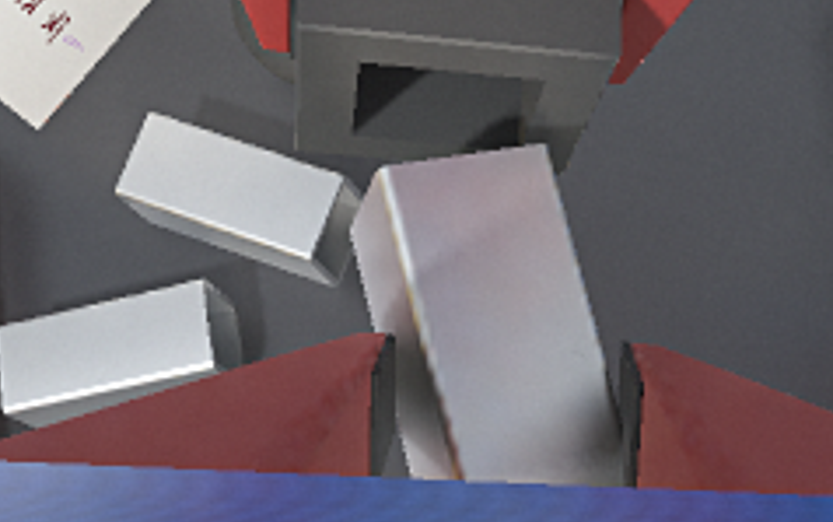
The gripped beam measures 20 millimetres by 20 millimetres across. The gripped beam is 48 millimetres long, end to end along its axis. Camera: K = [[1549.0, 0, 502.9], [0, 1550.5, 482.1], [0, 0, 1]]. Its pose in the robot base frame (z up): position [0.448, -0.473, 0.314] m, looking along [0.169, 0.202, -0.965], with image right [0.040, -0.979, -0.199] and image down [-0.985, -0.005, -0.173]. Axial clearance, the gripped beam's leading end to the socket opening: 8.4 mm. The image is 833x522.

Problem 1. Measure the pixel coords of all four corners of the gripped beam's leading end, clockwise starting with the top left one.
(378, 167), (550, 142), (504, 209), (347, 233)

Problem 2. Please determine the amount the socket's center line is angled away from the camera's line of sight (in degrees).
66°

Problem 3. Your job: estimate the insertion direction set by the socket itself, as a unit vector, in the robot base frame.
[1.00, 0.00, -0.01]

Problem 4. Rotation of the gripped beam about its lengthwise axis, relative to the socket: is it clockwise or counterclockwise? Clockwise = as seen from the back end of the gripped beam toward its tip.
Clockwise

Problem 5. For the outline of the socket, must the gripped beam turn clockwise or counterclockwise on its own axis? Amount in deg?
Counterclockwise, 7°

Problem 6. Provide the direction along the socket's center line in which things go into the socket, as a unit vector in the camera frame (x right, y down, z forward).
[0.04, -0.98, 0.18]

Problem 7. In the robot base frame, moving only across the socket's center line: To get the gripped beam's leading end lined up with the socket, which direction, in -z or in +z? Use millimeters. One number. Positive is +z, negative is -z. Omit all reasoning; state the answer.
+3.3

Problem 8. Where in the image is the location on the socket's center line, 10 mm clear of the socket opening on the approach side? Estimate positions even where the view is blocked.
(440, 192)

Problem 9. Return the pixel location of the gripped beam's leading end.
(445, 189)

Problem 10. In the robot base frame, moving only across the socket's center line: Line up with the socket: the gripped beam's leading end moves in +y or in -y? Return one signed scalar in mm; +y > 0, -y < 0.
-0.2

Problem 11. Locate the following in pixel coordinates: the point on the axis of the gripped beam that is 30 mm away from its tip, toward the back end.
(509, 438)

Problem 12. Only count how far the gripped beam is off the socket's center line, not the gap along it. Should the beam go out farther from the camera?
No

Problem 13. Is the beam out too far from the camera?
Yes

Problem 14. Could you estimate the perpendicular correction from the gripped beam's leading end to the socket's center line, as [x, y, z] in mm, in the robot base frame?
[0.0, -0.2, 3.3]

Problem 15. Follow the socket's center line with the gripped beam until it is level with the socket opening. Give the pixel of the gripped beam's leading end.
(448, 121)

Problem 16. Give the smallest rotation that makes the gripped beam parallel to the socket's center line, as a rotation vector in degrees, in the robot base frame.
[0, 5, -16]

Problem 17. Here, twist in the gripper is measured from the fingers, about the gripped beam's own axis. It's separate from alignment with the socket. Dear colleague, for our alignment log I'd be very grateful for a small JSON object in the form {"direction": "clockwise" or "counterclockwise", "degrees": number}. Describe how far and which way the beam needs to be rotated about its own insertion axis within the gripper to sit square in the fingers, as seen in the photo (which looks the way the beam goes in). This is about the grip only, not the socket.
{"direction": "counterclockwise", "degrees": 15}

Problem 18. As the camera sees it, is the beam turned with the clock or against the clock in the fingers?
with

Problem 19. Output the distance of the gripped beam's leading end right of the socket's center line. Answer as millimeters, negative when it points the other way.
+0.6

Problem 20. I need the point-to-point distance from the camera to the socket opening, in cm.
18.2 cm

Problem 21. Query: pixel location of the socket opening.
(444, 109)
